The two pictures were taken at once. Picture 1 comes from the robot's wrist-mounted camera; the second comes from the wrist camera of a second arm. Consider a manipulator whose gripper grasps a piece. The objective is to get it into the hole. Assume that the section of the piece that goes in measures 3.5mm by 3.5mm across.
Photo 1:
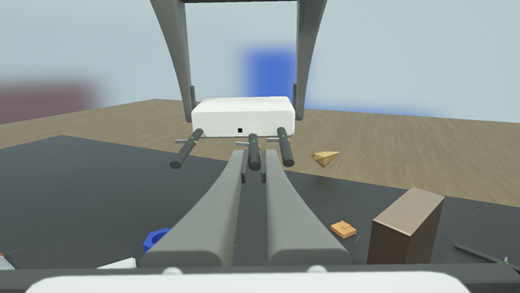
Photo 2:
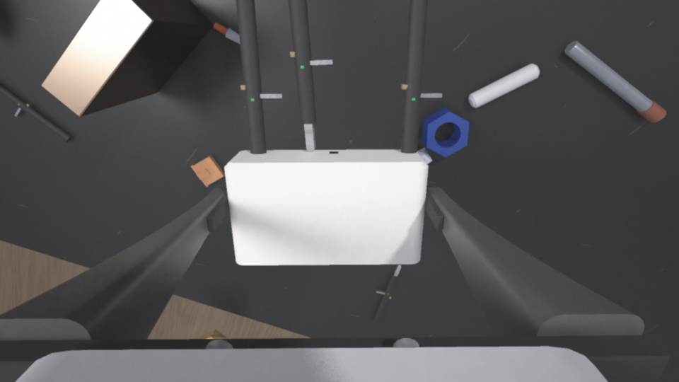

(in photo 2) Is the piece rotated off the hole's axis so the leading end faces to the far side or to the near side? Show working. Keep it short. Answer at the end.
If it were straight, the piece would be seen about 76° from end-on
It's seen about 71° from end-on
Its rear end leans 76 - 71 = 5° to the near side, so its leading end points to the far side
Answer: Far side
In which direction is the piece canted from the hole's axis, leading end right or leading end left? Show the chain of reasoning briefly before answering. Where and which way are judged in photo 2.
Leading end at (311, 150)
50 mm back along its center line: (300, 28)
If it were straight, that would be at (307, 28)
The difference has a component of 6.8 px left
At about 2.55 px/mm, that's 6.8 / 2.55 = 2.7 mm
Its rear end leans asin(2.7 / 50) = 3° that way, so its leading end points right
Answer: Right
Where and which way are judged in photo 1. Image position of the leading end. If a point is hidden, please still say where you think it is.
(252, 132)
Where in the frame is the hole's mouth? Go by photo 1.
(240, 130)
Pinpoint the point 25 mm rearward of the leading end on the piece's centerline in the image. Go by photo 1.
(253, 140)
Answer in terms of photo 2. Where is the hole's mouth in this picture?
(333, 152)
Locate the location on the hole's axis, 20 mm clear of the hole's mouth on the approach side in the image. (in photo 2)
(333, 106)
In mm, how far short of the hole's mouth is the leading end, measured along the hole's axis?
0.3 mm
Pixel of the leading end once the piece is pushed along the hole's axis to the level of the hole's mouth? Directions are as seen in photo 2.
(311, 151)
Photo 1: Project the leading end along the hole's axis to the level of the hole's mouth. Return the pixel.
(252, 132)
